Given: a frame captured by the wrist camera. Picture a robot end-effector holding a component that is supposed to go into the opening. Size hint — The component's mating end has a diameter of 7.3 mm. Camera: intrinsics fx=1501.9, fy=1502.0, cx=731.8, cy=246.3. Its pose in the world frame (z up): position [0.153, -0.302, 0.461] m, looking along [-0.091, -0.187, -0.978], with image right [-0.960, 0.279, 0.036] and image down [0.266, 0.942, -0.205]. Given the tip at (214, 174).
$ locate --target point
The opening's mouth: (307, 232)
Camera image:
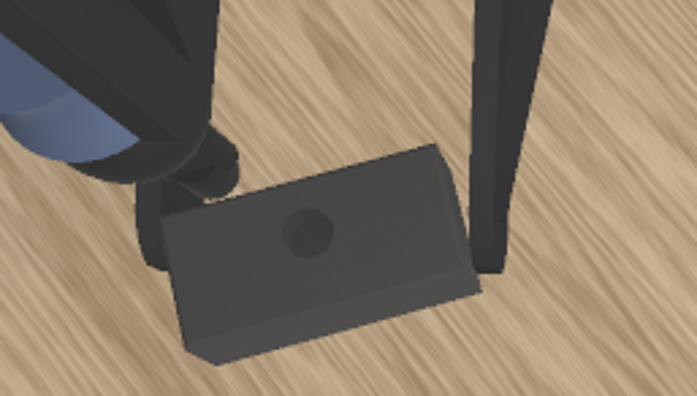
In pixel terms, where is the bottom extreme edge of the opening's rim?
(305, 257)

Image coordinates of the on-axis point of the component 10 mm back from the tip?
(186, 152)

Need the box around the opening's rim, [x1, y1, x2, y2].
[281, 208, 333, 257]

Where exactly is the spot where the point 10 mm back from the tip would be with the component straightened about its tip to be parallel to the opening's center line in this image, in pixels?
(189, 152)

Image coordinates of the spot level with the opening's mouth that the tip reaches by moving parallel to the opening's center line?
(269, 224)

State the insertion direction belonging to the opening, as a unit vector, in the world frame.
[0.00, 0.04, -1.00]

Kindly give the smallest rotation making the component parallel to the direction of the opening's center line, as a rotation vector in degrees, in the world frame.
[-1, -2, 0]

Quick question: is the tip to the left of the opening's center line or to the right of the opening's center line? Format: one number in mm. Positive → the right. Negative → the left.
-6

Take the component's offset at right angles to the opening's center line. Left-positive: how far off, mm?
6 mm

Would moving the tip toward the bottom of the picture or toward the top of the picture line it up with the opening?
Down

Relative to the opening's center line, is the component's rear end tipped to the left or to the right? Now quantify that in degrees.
Left, 2.4°

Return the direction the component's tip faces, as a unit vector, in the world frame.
[-0.05, 0.04, -1.00]

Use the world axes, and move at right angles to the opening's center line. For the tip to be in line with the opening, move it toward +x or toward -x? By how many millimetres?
-x, 5 mm

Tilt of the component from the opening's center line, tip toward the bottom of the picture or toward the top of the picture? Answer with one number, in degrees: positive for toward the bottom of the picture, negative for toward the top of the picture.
-0.1

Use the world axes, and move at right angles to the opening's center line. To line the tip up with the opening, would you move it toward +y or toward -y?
+y
